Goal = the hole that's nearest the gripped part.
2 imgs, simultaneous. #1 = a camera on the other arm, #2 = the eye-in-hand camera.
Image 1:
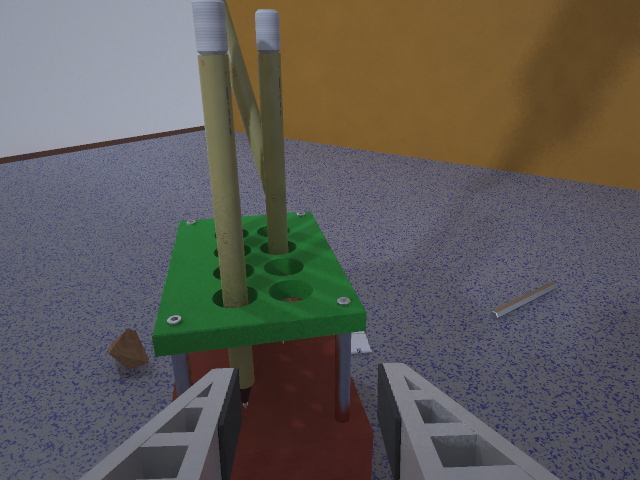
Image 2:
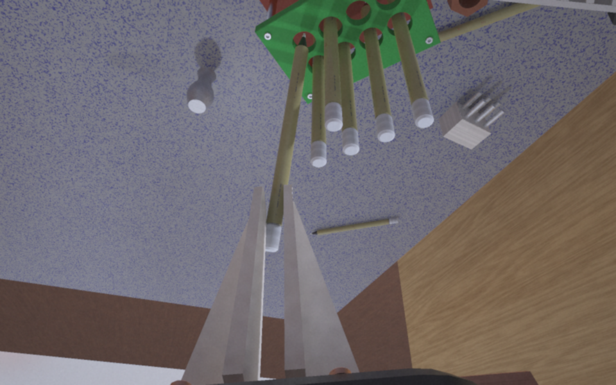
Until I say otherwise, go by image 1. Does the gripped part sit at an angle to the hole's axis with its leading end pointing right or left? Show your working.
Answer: Leading end at (285, 231)
50 mm back along its center line: (249, 112)
If it were straight, that would be at (280, 107)
The difference has a component of 32.0 px left
At about 2.62 px/mm, that's 32.0 / 2.62 = 12.2 mm
Its tail end leans asin(12.2 / 50) = 14° that way, so its leading end points right
Final answer: Right
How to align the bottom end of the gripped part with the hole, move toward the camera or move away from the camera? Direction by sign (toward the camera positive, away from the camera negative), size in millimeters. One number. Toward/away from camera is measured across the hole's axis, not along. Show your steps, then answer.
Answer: Image 1: leading end at (285, 231), hole at (273, 230)
Image 2: leading end at (304, 33), hole at (304, 42)
Let g be the gap along the axis, d the offset away from image 1's camera, and s the offset to the right in image 1
s ≈ 5.1 mm
In image 1 it looks -0.7 mm out along the axis: 0.93 g + 0.37 d - 0.01 s = -0.7
In image 2 it looks -0.2 mm across the axis (right is positive): -0.88 d - 0.47 s = -0.2
Solving: g = 0.3 mm, d = -2.5 mm
Final answer: -2.5
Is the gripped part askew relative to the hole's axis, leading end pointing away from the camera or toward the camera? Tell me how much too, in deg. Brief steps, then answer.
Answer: If it were straight, the gripped part would be seen about 68° from end-on
It's seen about 82° from end-on
Its tail end leans 82 - 68 = 14° away from the camera, so its leading end points toward the camera
Final answer: 14 deg toward
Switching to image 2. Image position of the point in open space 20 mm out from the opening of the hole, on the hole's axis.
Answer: (303, 62)
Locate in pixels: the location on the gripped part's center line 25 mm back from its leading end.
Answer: (298, 70)
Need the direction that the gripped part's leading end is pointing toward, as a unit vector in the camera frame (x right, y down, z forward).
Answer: [0.12, -0.94, 0.33]
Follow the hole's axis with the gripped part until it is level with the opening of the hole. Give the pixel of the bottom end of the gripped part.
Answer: (304, 33)
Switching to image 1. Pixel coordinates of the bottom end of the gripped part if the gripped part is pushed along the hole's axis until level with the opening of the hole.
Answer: (285, 232)
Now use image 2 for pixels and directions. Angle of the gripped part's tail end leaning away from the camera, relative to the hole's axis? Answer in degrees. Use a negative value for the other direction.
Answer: +19
